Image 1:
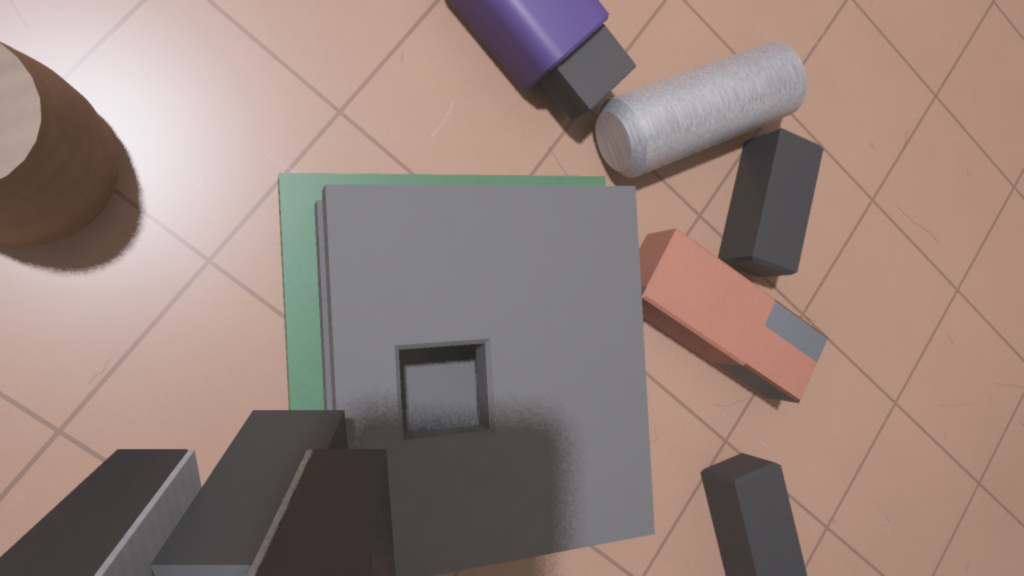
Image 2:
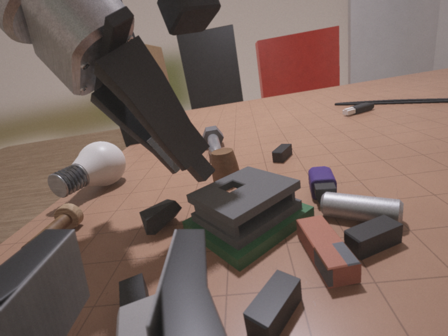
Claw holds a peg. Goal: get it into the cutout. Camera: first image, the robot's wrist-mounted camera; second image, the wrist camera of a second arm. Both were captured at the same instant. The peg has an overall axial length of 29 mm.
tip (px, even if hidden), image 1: x=305, y=445
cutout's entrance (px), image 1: x=446, y=391
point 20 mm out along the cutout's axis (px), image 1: x=487, y=408
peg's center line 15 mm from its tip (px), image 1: x=268, y=520
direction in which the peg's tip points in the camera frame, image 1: [0.00, -0.35, 0.94]
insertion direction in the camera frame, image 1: [-0.34, 0.03, 0.94]
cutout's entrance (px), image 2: x=231, y=185
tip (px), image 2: x=207, y=176
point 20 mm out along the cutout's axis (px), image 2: x=226, y=158
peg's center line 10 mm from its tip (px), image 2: x=198, y=166
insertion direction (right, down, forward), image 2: [0.16, 0.92, 0.35]
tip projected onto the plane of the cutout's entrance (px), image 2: x=208, y=181
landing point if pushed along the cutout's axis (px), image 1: x=303, y=440
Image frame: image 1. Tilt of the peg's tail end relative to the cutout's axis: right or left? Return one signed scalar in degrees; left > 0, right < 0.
18
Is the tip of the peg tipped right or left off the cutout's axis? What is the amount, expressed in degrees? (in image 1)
18 degrees right
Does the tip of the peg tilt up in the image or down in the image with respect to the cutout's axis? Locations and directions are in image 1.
up
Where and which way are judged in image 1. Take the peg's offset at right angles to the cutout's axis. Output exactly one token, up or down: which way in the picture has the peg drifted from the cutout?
down
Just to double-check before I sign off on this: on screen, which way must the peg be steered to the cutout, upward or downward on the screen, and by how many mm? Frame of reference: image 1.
Upward, 6.0 mm
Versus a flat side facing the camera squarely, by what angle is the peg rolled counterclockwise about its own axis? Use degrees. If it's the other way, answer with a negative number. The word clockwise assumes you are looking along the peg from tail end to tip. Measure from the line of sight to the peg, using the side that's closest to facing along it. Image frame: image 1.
27
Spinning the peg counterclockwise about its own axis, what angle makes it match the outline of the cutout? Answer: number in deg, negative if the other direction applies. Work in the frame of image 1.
-1
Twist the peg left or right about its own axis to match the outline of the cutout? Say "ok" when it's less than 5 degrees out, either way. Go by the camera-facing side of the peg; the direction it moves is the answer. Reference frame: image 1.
ok
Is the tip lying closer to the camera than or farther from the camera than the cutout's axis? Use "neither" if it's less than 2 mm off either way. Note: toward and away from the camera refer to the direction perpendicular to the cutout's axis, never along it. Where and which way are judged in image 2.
farther
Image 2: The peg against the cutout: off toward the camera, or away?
away
